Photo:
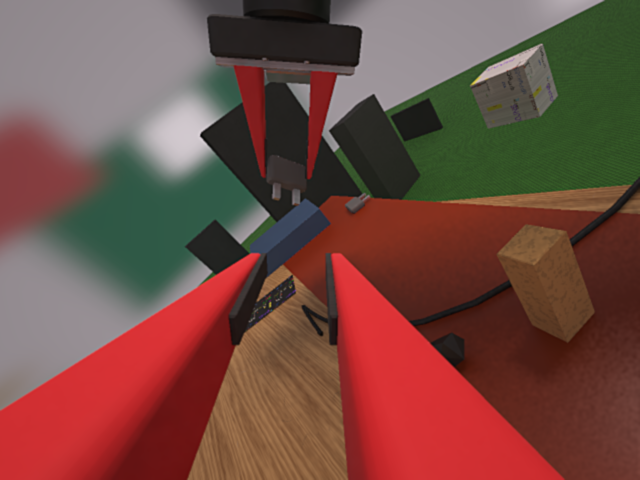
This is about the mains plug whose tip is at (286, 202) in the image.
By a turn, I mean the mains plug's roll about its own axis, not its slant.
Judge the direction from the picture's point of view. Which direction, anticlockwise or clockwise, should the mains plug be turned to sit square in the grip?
anticlockwise
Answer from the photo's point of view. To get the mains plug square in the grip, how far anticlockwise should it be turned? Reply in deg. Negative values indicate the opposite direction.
29
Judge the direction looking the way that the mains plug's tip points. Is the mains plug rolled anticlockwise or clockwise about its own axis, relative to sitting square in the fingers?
anticlockwise
